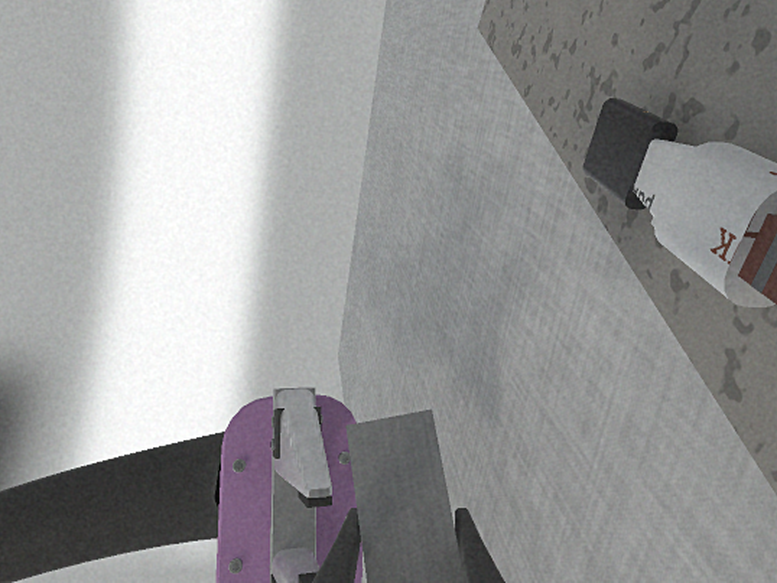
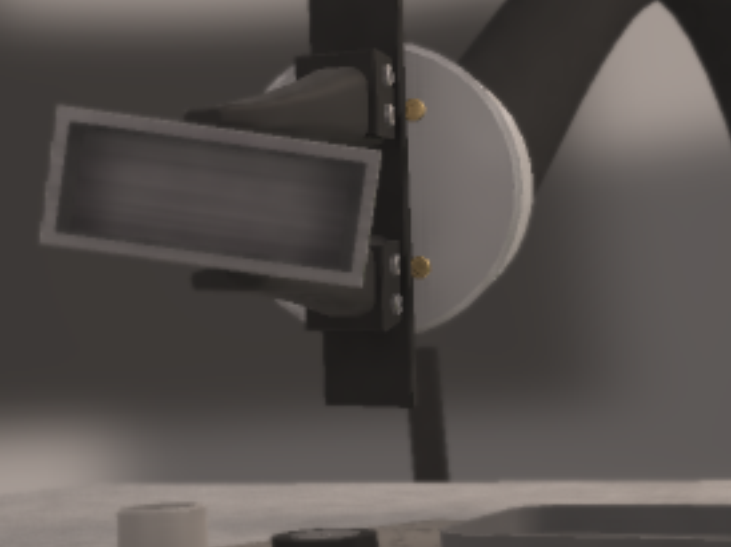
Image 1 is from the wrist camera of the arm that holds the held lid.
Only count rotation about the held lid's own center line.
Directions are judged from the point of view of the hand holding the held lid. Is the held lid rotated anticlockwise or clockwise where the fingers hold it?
Anticlockwise

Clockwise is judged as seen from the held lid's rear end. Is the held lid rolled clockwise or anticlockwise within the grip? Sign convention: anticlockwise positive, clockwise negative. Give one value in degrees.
10.4

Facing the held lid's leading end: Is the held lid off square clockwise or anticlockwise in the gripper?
Clockwise

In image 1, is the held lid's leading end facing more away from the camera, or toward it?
Away
